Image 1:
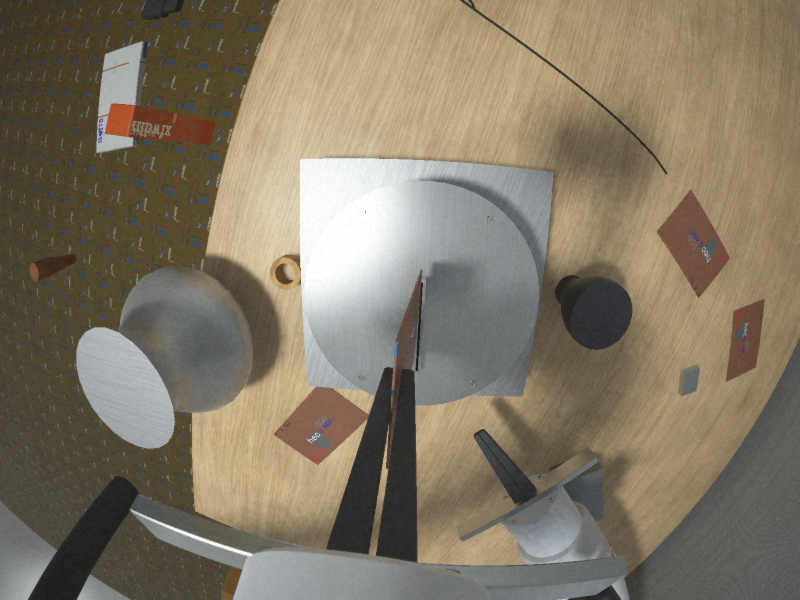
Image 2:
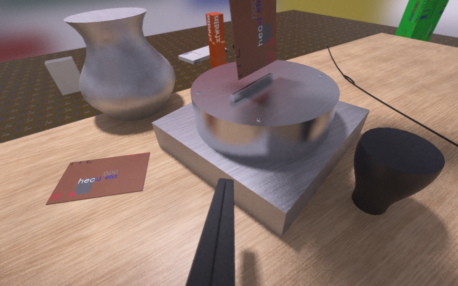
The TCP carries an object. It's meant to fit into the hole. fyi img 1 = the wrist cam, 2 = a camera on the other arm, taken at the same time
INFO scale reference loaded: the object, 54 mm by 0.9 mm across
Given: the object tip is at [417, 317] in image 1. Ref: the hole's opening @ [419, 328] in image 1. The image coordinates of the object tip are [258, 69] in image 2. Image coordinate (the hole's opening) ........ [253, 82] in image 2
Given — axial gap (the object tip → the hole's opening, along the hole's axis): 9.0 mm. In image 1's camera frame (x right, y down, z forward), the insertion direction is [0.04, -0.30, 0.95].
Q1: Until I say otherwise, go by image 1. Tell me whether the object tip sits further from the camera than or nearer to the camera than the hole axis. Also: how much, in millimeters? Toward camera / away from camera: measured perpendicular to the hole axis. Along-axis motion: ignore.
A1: nearer, 10 mm
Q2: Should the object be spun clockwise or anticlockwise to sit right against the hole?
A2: anticlockwise
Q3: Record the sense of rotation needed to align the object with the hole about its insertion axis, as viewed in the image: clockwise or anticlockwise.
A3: anticlockwise
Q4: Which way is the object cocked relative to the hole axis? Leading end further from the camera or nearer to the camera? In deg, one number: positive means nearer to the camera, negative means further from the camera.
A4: 2
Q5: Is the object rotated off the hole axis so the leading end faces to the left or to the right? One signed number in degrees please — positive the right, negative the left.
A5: 5
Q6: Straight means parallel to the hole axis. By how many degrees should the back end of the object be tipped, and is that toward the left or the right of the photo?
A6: 5°, toward the right.
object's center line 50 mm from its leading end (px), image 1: [405, 362]
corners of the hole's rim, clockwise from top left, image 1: [420, 284], [422, 284], [417, 369], [415, 369]
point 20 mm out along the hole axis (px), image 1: [419, 343]
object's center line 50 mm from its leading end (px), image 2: [255, 7]
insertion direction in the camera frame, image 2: [0.05, 0.78, 0.63]
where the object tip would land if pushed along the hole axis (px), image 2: [258, 78]
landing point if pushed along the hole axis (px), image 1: [417, 312]
